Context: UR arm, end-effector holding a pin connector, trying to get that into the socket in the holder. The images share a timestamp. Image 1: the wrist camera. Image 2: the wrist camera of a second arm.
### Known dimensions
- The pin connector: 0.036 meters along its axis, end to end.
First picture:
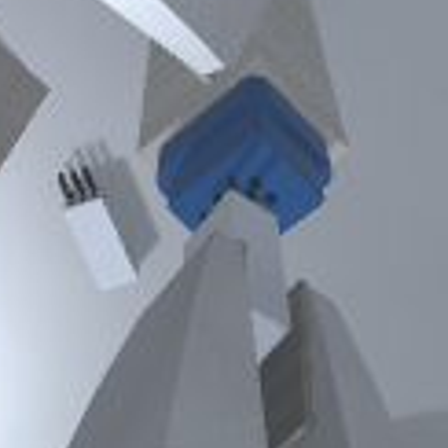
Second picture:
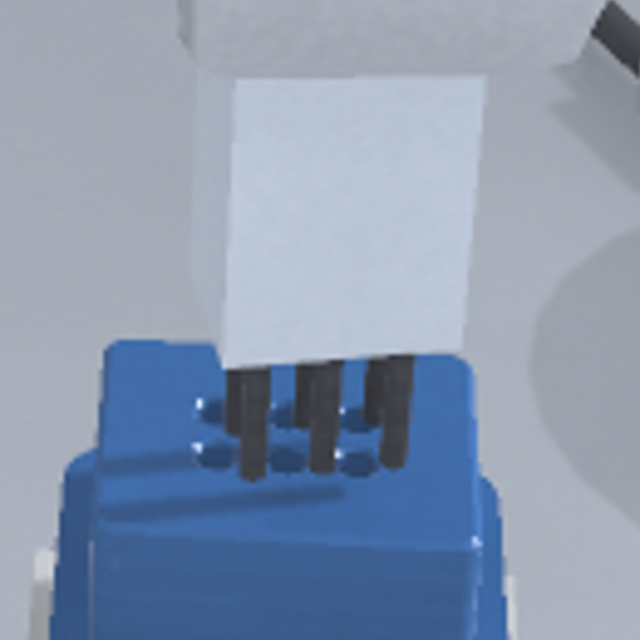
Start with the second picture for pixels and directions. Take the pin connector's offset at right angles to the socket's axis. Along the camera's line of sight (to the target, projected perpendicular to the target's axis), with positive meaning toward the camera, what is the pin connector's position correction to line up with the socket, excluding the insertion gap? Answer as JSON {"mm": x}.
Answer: {"mm": -2.5}
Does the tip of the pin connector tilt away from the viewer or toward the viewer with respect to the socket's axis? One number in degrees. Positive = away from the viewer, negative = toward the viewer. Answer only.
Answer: -1
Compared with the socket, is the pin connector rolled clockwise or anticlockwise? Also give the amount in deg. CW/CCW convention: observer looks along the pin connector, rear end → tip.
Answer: anticlockwise, 13°
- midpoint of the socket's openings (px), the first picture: (245, 204)
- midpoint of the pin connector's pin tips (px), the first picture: (228, 203)
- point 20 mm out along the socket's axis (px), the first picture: (250, 274)
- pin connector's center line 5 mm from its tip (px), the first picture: (228, 220)
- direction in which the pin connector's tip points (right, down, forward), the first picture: [0.05, -0.45, 0.89]
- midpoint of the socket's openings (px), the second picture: (286, 436)
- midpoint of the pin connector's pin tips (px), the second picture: (314, 444)
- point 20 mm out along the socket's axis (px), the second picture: (306, 104)
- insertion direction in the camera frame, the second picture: [0.03, 0.83, 0.55]
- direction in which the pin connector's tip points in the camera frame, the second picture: [0.02, 0.84, 0.54]
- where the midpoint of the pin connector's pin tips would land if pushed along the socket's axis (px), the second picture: (312, 469)
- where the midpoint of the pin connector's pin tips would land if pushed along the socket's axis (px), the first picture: (227, 198)
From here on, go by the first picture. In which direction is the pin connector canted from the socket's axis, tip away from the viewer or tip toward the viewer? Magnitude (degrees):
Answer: toward, 1°
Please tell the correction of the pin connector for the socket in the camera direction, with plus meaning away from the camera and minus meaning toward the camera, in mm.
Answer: +1.2 mm
